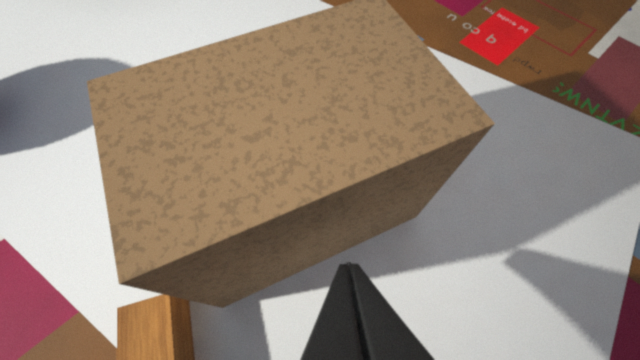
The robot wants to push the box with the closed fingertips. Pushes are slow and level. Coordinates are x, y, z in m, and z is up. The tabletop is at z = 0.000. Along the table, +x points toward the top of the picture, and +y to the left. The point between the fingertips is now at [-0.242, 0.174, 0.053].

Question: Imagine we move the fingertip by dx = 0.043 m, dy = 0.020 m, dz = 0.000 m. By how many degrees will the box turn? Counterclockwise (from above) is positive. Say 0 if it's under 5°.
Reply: 0
